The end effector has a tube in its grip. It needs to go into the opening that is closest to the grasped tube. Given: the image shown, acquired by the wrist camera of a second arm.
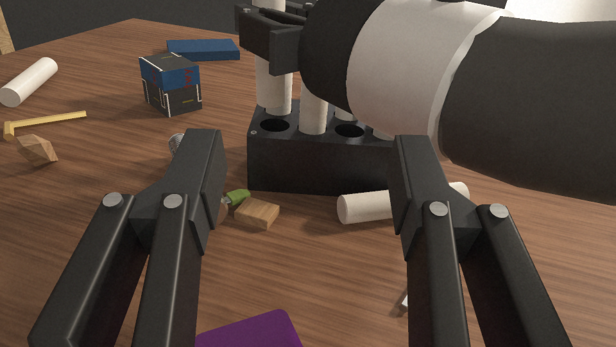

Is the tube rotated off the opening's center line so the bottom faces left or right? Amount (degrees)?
2° right

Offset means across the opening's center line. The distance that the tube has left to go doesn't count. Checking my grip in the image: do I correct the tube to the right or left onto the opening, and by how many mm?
Right, 3.5 mm

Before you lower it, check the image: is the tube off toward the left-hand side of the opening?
Yes

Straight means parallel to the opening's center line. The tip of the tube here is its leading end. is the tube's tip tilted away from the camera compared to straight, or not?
yes

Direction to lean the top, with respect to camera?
Away from the camera.
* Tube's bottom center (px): [271, 102]
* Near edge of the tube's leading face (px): [270, 108]
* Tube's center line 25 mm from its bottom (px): [270, 72]
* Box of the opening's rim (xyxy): [259, 118, 289, 131]
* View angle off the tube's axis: 65°
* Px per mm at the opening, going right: 1.2
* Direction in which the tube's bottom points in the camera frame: [-0.03, 0.82, 0.58]
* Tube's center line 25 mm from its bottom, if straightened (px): [271, 72]
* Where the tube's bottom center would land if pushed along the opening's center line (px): [270, 126]
